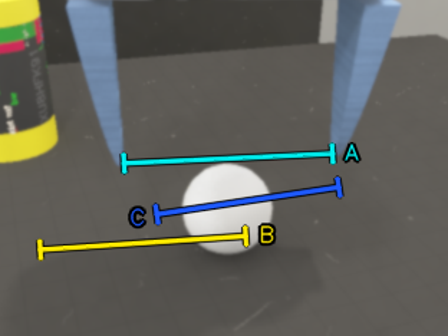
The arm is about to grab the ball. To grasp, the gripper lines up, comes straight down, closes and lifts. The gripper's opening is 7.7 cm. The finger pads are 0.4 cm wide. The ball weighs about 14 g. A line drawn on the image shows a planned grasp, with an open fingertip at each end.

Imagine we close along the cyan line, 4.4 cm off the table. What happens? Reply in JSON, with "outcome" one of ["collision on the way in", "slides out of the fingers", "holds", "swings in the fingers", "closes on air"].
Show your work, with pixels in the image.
Open fingertips: [124, 163] and [332, 153]
Way in: clear.
Between the pads: nothing. They close 0.9 cm short of it.
Answer: {"outcome": "closes on air"}
